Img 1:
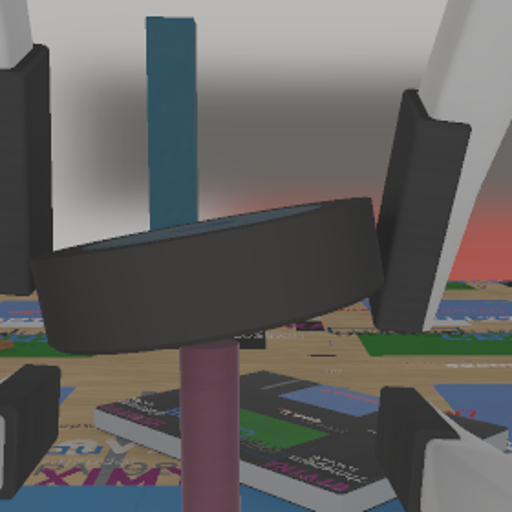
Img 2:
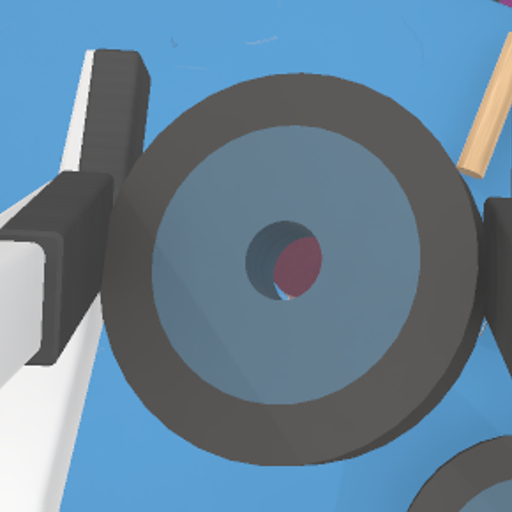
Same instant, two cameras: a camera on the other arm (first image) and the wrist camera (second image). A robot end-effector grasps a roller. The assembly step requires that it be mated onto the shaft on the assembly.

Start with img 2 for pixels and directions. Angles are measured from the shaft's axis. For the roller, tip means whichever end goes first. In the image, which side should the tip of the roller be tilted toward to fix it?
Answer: Left
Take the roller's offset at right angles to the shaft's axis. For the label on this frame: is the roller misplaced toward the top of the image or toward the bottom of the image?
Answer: Bottom
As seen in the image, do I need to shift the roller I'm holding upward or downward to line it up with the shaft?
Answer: upward
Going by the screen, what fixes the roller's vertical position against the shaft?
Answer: Bring it higher
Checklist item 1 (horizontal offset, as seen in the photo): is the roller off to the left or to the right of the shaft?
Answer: Right
